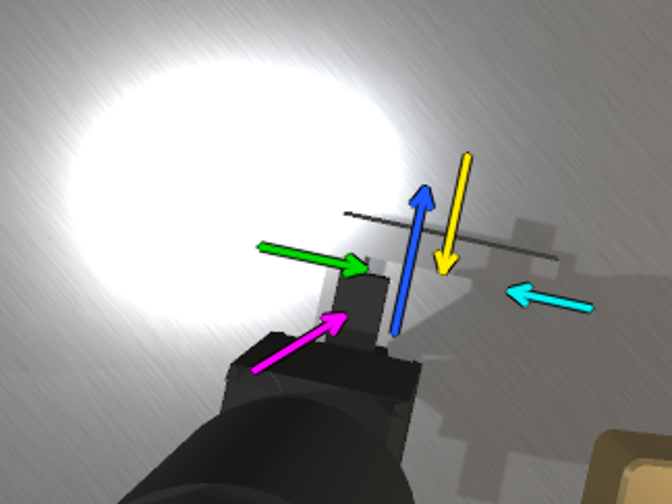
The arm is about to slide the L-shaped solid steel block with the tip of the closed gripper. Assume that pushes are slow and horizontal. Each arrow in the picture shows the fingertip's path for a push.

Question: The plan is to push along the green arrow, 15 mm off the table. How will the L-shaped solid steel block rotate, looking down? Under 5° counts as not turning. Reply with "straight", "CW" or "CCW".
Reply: straight
